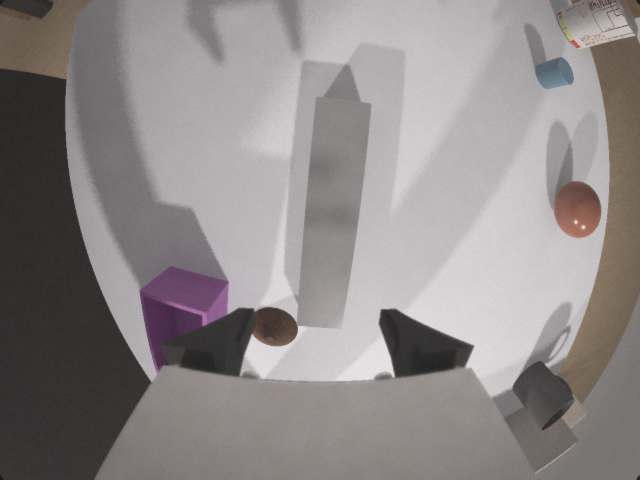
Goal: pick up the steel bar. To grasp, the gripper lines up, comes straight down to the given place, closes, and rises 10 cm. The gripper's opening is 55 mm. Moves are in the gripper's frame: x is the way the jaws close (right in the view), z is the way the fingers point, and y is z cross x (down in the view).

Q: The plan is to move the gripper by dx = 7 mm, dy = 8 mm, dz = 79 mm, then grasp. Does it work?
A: No

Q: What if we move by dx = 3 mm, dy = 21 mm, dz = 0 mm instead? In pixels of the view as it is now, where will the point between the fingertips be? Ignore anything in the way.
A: (322, 352)

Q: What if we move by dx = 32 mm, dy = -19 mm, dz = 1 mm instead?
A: (393, 275)

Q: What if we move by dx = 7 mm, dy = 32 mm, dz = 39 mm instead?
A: (328, 323)

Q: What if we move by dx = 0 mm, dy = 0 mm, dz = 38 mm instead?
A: (317, 279)
